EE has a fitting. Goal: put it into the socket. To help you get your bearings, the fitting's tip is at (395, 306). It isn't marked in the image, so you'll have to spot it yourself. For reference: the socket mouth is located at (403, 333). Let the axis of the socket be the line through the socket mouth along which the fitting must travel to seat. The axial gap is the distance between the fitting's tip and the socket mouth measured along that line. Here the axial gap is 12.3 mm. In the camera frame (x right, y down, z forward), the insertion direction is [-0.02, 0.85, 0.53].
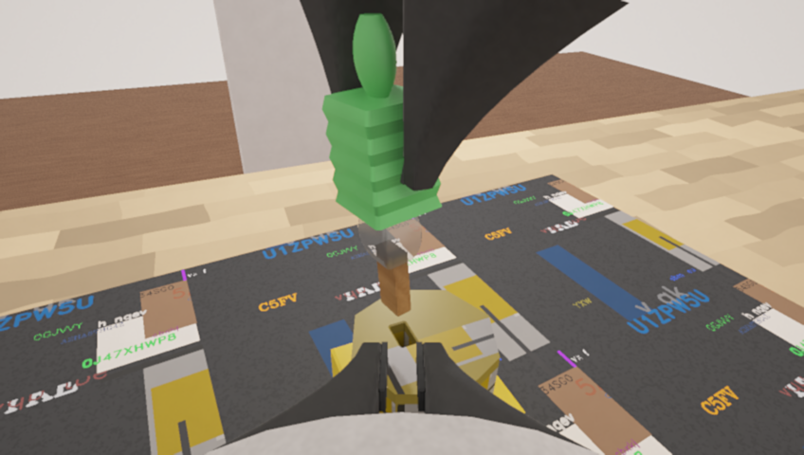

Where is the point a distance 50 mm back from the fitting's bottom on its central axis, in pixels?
(381, 142)

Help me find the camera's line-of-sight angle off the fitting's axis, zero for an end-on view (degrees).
51.3°

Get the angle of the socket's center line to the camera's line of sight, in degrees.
45.1°

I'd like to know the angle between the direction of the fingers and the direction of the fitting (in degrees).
13.7°

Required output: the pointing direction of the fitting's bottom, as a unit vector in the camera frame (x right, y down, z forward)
[0.06, 0.87, 0.49]

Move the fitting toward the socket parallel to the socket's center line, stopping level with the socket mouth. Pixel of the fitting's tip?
(395, 336)

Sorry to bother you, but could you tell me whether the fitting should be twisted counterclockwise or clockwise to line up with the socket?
Clockwise

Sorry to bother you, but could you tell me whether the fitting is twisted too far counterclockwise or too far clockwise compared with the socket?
Counterclockwise

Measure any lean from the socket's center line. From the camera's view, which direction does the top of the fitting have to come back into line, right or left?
Right

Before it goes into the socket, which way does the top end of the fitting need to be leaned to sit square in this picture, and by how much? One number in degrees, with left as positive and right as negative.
-4.6°

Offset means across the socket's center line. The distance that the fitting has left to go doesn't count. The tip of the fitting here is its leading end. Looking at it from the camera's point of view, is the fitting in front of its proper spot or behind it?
front

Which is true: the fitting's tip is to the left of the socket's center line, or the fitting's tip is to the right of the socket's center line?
left

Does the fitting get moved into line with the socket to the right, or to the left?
right

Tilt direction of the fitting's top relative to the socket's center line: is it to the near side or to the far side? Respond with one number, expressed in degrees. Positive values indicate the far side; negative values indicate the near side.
2.7

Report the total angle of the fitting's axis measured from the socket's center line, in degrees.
5.4°
